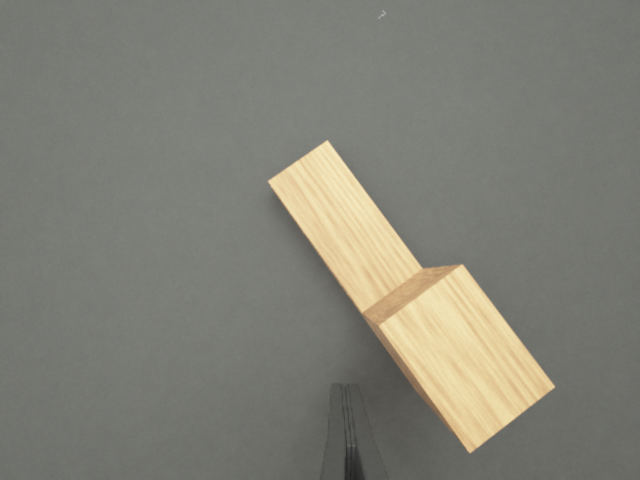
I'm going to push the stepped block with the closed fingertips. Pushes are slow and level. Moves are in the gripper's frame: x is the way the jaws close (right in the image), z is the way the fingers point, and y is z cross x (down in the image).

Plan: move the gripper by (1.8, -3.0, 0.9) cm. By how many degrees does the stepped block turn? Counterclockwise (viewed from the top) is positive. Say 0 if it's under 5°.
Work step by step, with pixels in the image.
The push goes from (344, 401) to (388, 321).
In the image, it goes mostly up.
The center of mass is at (404, 302).
The push's line passes through the center of mass.
Pushing up, through the center of mass, slides it with almost no turn.
Answer: 0
